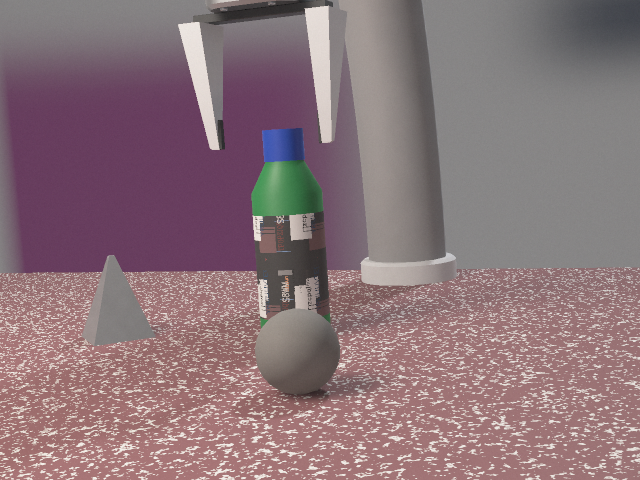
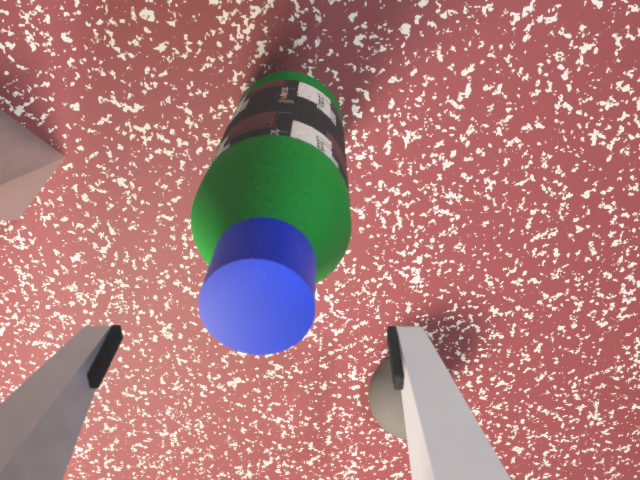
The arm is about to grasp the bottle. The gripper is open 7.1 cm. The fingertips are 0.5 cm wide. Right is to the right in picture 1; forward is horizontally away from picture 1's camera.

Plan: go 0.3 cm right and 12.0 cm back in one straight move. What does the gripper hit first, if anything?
Nothing
